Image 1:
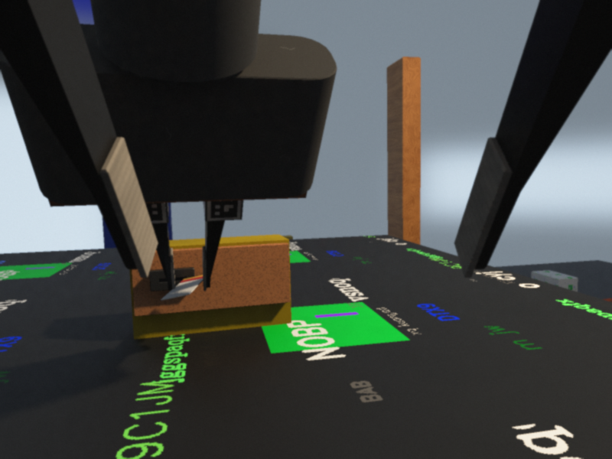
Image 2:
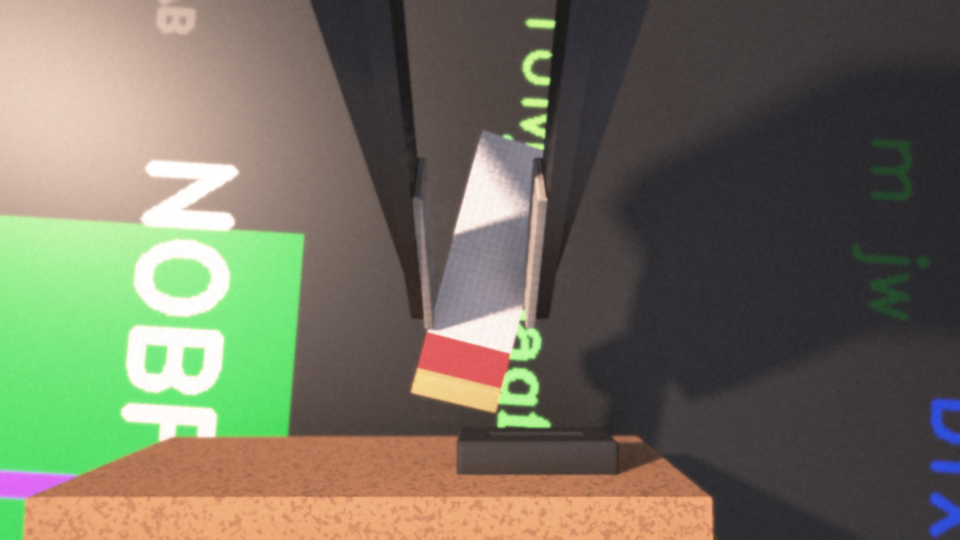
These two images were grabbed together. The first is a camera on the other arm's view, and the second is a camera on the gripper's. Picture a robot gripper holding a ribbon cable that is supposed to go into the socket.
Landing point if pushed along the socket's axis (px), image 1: (195, 275)
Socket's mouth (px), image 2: (534, 433)
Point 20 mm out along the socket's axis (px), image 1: (172, 287)
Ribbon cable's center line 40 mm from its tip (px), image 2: (515, 169)
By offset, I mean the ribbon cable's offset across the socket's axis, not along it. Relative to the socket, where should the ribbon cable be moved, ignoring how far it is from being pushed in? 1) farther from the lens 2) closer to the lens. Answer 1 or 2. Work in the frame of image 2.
1
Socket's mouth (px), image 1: (172, 279)
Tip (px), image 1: (196, 277)
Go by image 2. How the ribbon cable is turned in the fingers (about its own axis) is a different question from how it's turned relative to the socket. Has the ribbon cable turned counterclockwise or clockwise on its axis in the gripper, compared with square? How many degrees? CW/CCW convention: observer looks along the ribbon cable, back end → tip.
Counterclockwise, 10.9°
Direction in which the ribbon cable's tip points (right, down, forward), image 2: [-0.26, 0.96, -0.08]
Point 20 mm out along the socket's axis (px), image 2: (533, 312)
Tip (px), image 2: (453, 402)
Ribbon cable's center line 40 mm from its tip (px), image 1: (177, 294)
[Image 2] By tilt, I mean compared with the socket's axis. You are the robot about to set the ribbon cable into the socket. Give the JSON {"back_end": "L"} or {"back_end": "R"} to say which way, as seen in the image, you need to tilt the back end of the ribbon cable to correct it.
{"back_end": "L"}
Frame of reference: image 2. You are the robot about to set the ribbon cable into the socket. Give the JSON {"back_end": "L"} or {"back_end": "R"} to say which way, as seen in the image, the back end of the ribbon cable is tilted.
{"back_end": "R"}
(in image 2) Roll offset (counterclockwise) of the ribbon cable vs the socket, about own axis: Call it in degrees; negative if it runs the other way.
10.8
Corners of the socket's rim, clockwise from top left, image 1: (158, 279), (186, 277), (186, 280), (158, 282)
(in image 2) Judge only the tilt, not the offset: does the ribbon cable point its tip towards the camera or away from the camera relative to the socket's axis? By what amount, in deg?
Towards, 1.2°
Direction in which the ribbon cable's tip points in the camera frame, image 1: [0.00, -0.12, 0.99]
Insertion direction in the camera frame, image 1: [-0.26, -0.10, 0.96]
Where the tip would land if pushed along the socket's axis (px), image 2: (453, 436)
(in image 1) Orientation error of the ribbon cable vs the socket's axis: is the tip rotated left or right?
Right
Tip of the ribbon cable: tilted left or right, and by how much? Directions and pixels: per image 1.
Right by 14.9°
